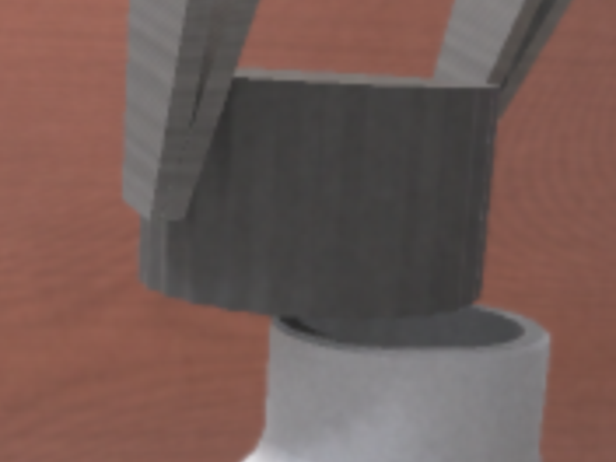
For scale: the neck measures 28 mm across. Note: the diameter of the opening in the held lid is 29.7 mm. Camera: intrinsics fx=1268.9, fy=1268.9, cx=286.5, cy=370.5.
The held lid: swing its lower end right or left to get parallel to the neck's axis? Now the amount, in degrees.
0 degrees
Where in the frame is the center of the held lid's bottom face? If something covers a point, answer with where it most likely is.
(309, 282)
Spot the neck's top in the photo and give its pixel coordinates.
(409, 321)
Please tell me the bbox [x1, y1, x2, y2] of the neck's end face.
[277, 294, 543, 353]
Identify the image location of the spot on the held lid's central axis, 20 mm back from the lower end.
(321, 80)
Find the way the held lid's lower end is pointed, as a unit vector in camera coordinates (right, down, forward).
[-0.05, 0.97, 0.25]
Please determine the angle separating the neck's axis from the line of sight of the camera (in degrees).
78 degrees
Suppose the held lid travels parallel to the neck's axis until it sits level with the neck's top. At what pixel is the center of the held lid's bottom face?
(308, 312)
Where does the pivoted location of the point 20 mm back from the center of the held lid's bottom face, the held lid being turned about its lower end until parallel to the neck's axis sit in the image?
(321, 80)
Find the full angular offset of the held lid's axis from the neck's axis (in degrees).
0 degrees
